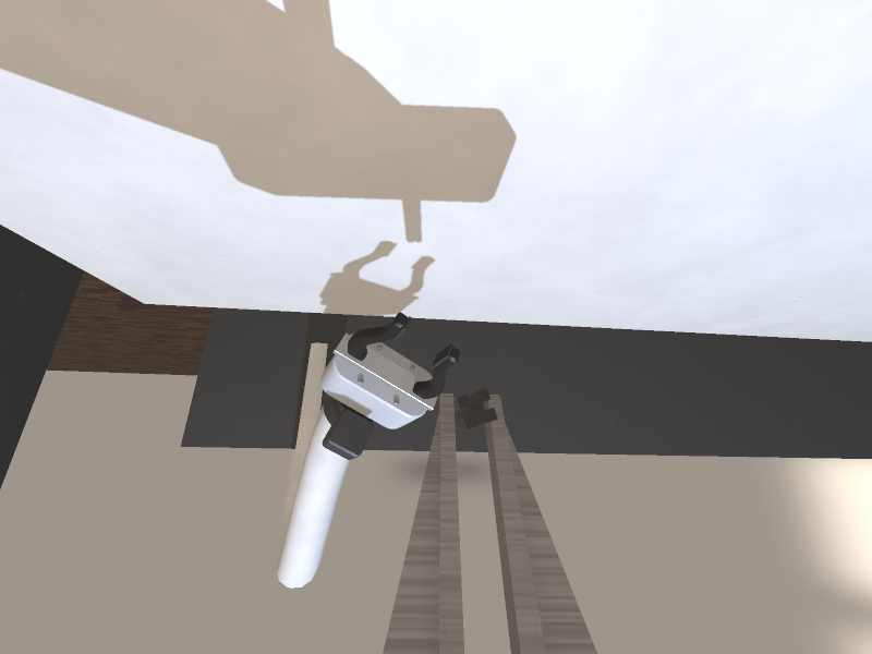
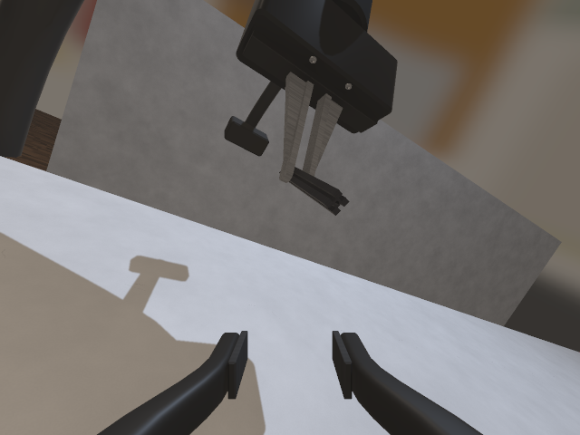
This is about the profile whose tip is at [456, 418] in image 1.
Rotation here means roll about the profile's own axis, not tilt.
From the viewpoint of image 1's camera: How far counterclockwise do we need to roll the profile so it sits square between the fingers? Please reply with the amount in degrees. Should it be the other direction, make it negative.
-19
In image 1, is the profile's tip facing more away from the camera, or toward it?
Away
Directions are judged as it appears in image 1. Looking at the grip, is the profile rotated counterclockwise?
Yes
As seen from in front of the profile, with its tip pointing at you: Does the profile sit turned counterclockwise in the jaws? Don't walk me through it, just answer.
No
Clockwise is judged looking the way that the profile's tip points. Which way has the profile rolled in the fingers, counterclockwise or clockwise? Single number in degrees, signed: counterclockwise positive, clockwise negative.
19
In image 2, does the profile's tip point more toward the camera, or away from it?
Toward
